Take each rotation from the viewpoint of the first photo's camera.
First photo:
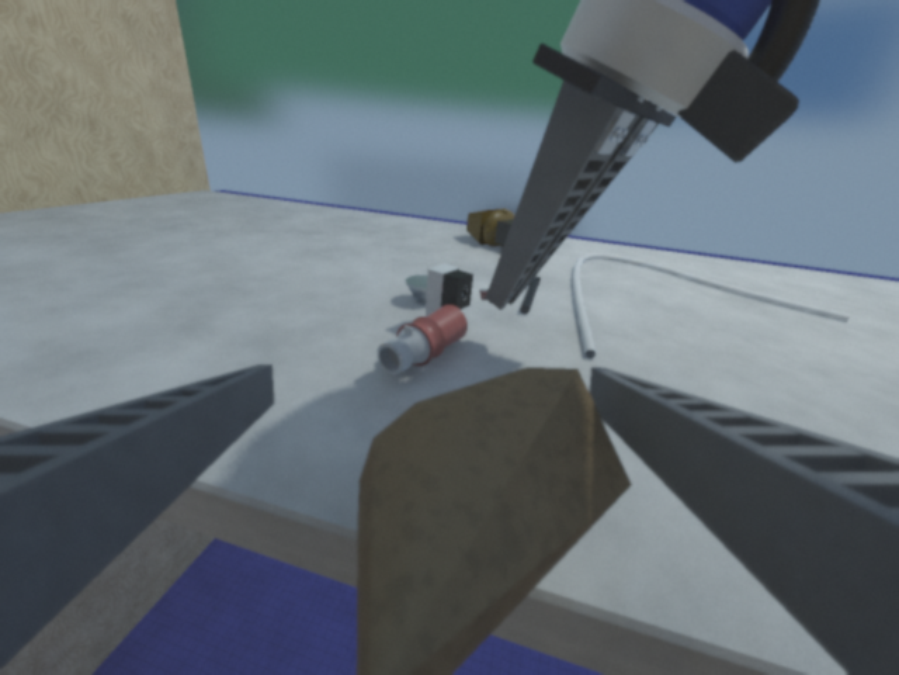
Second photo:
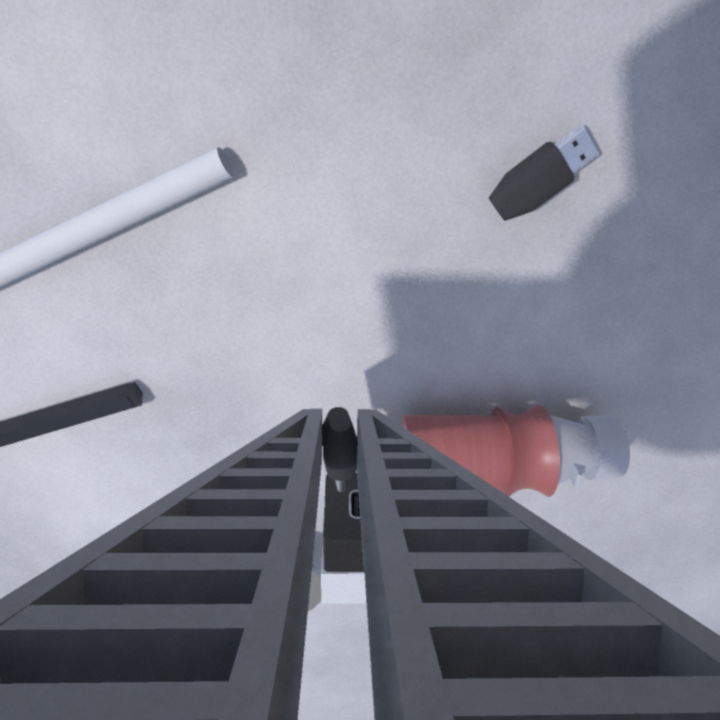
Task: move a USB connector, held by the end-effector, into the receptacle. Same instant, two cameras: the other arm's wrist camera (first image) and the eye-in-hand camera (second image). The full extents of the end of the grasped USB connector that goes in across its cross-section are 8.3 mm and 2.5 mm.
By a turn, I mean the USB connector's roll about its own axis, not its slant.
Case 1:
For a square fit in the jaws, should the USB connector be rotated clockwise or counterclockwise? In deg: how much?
clockwise, 13.6°

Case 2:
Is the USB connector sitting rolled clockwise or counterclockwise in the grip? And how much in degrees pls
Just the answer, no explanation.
counterclockwise, 13.6°

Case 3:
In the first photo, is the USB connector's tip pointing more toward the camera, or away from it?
away
